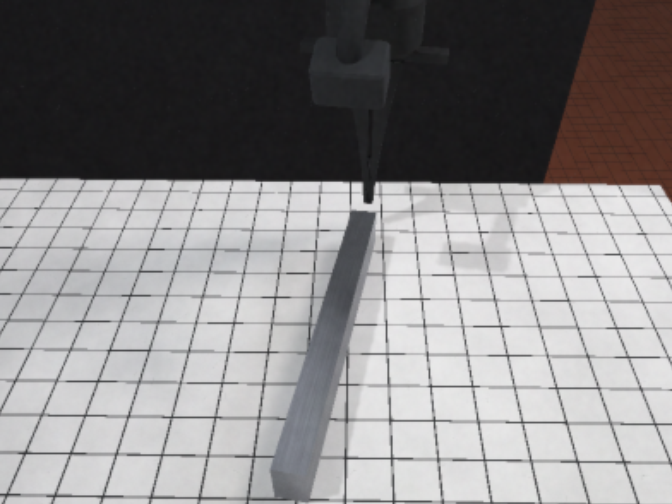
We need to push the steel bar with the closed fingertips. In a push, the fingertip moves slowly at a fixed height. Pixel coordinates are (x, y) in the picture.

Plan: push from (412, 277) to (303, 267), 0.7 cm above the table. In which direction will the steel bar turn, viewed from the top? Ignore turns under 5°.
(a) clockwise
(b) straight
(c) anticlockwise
c

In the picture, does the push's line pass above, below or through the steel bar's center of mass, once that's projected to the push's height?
Above it

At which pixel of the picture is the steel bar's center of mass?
(333, 331)
